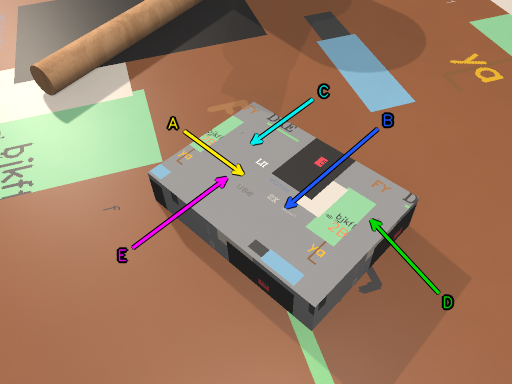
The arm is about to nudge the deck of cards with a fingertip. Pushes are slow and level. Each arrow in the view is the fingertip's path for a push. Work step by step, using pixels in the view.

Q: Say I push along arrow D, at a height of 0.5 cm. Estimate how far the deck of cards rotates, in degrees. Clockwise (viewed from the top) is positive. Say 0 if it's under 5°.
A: Center of mass: (278, 198)
Path: (438, 292) to (371, 220)
Looking along the push, its line passes 2.8 cm right of the center of mass.
Pushing on the right turns it counterclockwise.
Answer: -14
